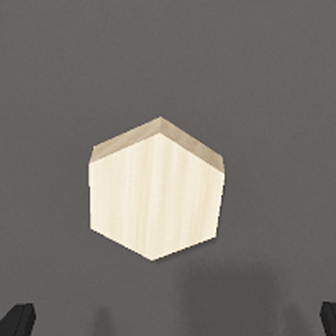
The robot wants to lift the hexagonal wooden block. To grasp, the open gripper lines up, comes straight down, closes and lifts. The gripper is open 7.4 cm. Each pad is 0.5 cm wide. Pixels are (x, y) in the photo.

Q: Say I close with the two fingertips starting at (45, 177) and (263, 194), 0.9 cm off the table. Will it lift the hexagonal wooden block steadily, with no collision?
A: Yes.
